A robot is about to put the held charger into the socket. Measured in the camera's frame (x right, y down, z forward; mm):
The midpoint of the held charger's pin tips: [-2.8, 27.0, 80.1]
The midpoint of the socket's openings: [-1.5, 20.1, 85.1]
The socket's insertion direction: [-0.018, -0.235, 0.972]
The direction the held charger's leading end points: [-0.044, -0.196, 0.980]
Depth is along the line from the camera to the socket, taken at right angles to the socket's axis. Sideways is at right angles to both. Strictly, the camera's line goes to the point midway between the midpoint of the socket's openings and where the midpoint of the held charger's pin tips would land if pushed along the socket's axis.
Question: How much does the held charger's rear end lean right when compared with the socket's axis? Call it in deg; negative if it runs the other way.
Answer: 1.5
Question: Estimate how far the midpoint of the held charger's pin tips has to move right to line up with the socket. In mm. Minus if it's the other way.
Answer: 1
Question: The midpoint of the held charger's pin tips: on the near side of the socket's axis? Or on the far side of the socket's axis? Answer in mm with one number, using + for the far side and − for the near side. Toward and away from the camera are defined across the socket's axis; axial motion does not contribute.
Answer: 6
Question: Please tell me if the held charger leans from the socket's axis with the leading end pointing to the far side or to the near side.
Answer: Far side
